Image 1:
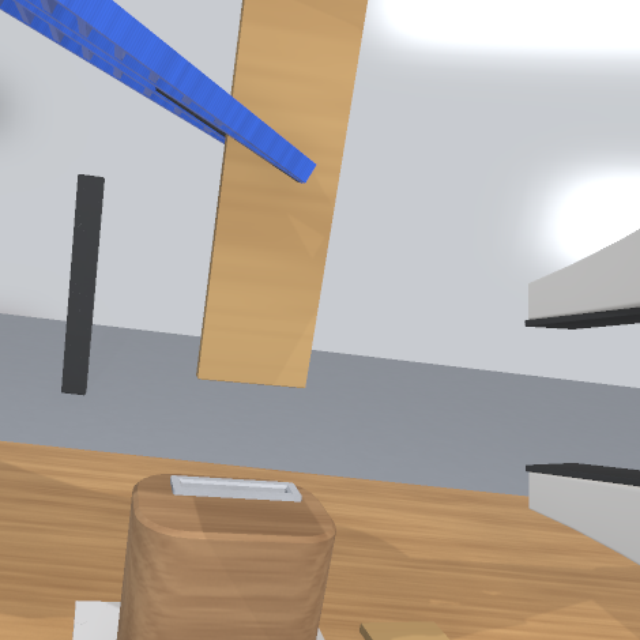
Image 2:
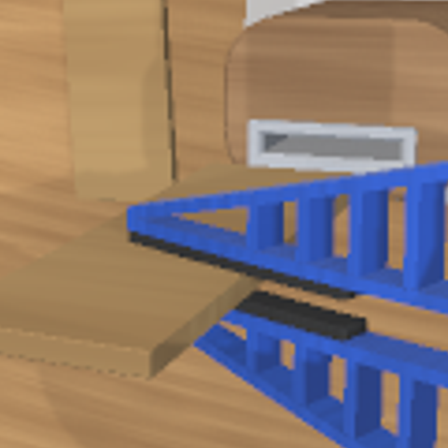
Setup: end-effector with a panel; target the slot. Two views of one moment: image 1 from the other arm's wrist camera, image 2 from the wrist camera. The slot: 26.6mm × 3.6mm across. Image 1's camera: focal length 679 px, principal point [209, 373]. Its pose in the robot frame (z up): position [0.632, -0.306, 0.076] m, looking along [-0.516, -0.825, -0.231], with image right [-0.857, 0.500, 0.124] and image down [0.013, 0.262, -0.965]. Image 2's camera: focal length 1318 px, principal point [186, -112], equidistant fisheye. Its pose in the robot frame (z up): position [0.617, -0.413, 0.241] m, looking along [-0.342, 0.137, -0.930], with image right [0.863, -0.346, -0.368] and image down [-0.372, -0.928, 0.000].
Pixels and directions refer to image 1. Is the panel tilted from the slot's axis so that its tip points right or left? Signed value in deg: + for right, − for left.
0
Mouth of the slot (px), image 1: [235, 486]
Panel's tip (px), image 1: [250, 382]
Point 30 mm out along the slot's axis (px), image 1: [252, 368]
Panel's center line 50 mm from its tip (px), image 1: [282, 163]
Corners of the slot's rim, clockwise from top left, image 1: [181, 480], [285, 486], [289, 492], [183, 485]
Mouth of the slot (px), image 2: [330, 148]
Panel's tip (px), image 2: [287, 177]
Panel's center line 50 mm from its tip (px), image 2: [171, 257]
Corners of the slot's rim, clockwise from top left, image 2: [261, 134], [401, 142], [400, 161], [261, 153]
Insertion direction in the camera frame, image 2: [0.37, 0.00, 0.93]
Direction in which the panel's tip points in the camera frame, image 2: [0.37, -0.01, 0.93]
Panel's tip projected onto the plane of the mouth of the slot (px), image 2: [330, 147]
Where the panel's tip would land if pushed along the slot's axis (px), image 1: [235, 486]
